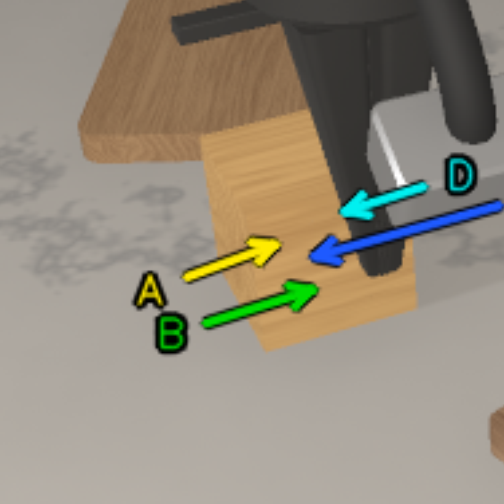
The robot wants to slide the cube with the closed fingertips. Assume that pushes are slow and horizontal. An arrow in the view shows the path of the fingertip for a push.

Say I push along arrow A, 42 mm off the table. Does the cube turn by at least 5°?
Yes.
